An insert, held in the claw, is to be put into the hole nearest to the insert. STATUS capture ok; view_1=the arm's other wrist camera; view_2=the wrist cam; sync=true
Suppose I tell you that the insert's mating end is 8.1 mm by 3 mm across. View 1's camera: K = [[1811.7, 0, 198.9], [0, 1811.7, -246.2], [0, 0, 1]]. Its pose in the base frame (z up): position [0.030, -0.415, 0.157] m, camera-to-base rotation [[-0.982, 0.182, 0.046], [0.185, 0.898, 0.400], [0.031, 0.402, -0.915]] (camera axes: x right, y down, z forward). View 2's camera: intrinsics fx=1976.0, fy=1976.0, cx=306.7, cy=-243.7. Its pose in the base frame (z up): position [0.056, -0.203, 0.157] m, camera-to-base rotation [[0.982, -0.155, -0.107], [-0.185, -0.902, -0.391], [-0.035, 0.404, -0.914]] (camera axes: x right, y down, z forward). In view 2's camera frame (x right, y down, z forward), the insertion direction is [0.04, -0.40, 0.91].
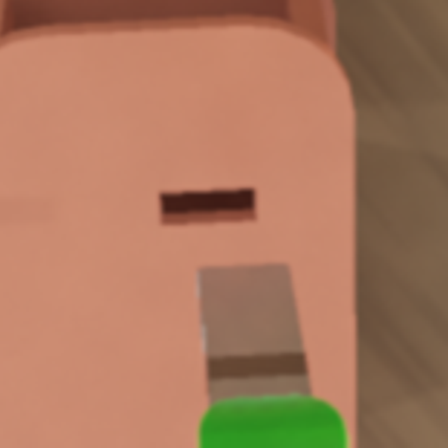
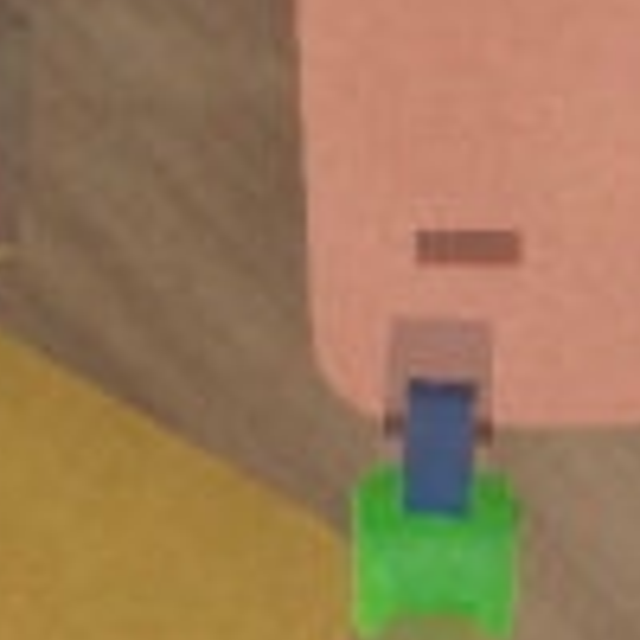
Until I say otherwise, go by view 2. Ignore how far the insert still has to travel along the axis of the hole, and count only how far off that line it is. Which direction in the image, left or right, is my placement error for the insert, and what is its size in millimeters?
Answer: Left, 2.7 mm
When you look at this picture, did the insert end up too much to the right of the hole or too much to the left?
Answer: left
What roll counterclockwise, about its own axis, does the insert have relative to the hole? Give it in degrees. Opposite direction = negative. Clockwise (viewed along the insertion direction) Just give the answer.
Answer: -2
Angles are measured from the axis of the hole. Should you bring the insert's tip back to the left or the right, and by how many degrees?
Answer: The left, 2°
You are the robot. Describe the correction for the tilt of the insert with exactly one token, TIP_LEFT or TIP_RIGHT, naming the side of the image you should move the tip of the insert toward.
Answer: TIP_LEFT
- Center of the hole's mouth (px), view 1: [208, 206]
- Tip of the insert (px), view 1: [242, 277]
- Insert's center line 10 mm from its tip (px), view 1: [254, 357]
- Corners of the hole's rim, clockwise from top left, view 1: [158, 192], [255, 187], [256, 221], [160, 226]
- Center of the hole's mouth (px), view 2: [468, 248]
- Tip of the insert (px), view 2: [439, 331]
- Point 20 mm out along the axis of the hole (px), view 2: [478, 414]
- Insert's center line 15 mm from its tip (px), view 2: [436, 467]
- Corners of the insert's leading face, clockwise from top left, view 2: [392, 315], [488, 319], [487, 347], [391, 342]
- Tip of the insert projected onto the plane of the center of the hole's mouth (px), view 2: [436, 250]
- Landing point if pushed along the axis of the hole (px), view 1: [236, 203]
